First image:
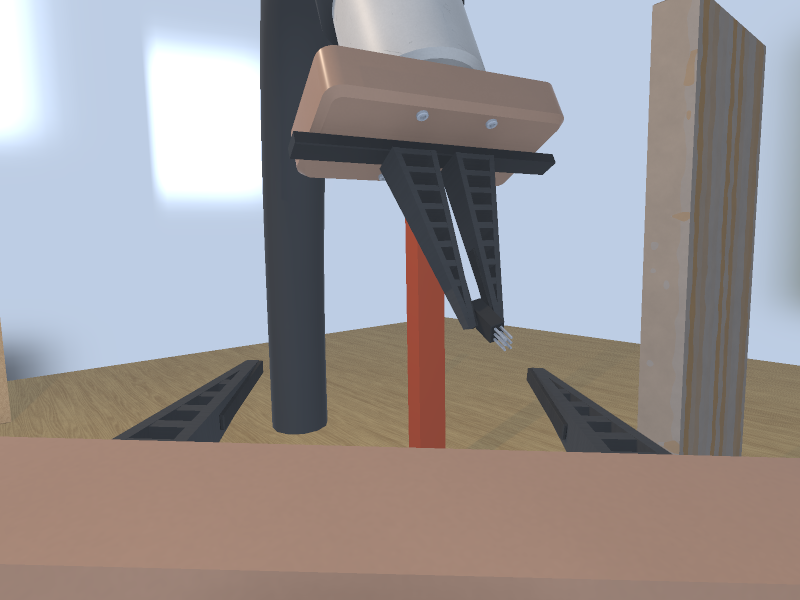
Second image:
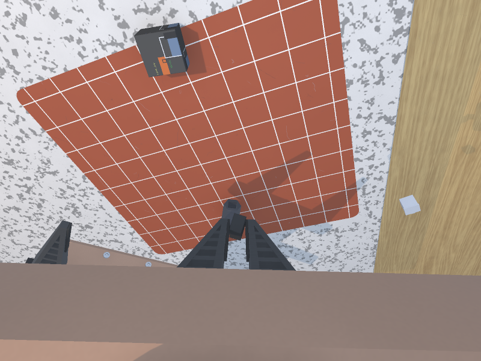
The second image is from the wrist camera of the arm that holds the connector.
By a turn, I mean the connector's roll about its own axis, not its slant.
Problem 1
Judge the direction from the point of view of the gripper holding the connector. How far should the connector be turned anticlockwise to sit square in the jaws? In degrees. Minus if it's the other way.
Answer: +16

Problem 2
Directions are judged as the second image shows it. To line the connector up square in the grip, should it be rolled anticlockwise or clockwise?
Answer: Anticlockwise

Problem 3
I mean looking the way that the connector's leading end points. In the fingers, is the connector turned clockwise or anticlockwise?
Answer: Clockwise

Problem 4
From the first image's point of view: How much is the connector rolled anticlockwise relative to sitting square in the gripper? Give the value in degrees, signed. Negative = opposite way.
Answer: +16
